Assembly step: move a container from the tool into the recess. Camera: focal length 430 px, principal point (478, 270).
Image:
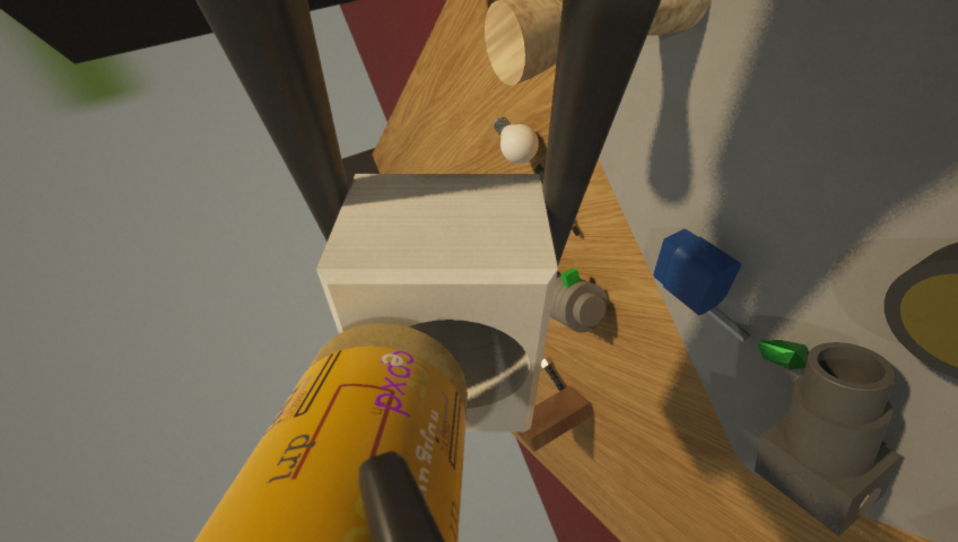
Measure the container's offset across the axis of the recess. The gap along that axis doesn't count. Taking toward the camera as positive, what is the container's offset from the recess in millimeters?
2.7 mm
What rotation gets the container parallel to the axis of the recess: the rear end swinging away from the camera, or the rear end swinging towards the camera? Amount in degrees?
away, 20°
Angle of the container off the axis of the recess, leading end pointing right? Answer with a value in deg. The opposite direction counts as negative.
4
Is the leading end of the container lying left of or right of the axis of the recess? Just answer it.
left
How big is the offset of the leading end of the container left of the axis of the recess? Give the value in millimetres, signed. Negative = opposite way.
15.7
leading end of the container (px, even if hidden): (390, 387)
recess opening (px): (452, 369)
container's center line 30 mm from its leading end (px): (356, 489)
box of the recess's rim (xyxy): [375, 320, 529, 408]
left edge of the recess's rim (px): (375, 363)
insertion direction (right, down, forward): [0.00, -0.68, 0.73]
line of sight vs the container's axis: 39°
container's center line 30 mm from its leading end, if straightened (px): (367, 519)
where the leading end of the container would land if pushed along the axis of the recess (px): (395, 359)
